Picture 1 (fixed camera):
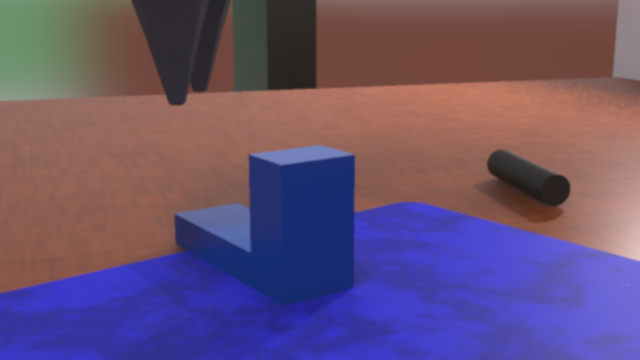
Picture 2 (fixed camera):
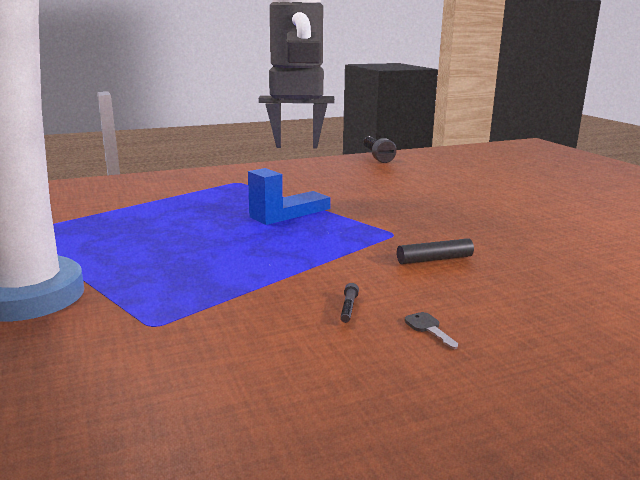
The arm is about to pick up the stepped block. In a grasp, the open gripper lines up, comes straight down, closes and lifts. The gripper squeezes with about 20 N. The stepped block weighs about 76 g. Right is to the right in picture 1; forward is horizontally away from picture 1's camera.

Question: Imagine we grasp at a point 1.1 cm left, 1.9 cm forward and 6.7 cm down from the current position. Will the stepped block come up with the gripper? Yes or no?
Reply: No
